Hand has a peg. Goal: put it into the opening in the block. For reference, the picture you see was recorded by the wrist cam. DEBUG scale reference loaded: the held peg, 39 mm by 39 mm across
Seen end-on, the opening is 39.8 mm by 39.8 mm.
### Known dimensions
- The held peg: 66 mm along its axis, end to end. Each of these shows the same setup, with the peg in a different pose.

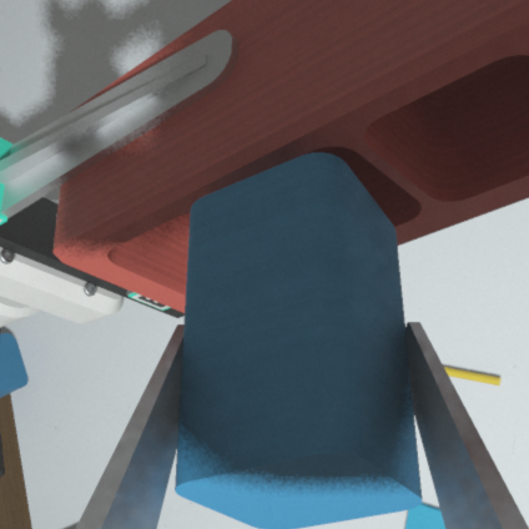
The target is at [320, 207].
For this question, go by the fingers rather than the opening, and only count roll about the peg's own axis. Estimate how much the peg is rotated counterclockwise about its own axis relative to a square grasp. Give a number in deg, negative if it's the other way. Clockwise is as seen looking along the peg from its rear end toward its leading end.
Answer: 29.3

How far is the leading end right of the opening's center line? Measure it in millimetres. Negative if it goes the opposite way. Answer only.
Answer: -6

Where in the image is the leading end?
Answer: [295, 224]

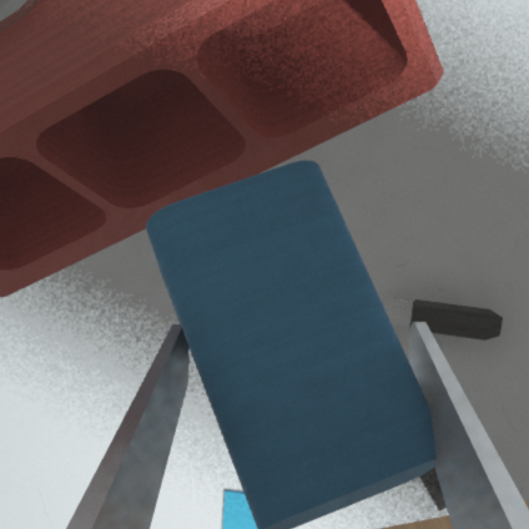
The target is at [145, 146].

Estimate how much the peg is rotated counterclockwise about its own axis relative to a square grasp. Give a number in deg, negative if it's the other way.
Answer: -2.7

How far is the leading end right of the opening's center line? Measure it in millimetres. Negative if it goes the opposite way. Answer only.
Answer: 16

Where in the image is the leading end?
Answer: [236, 225]

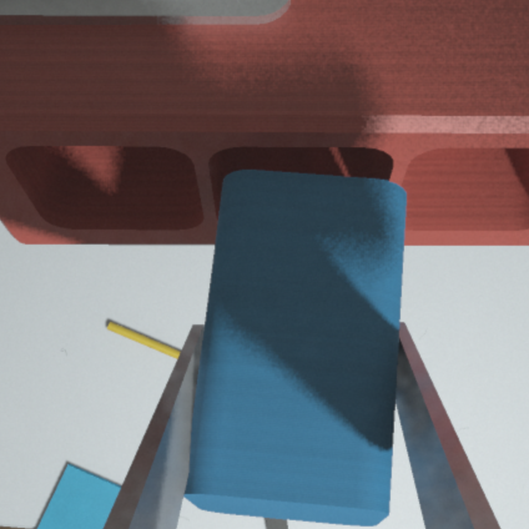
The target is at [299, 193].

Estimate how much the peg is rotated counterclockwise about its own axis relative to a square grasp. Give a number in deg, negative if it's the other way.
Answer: 0.0

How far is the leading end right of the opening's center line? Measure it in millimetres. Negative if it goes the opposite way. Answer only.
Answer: 3

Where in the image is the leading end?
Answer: [313, 218]

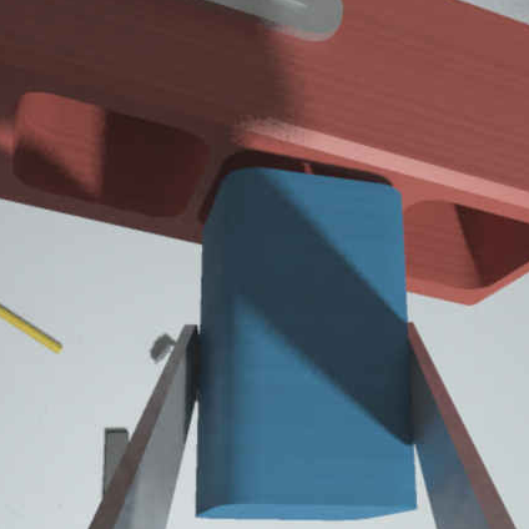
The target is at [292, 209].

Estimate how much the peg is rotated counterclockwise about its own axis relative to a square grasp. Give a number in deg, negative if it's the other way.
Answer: -16.7

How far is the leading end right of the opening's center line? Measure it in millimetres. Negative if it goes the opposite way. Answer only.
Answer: 1

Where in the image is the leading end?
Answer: [297, 217]

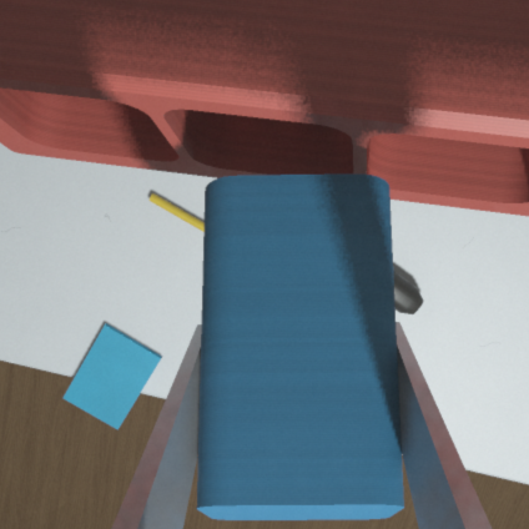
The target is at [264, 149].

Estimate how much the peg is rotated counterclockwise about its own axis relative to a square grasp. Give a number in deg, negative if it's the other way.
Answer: 0.0

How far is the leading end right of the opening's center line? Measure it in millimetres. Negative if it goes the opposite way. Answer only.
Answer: 10

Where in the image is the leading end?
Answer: [297, 217]
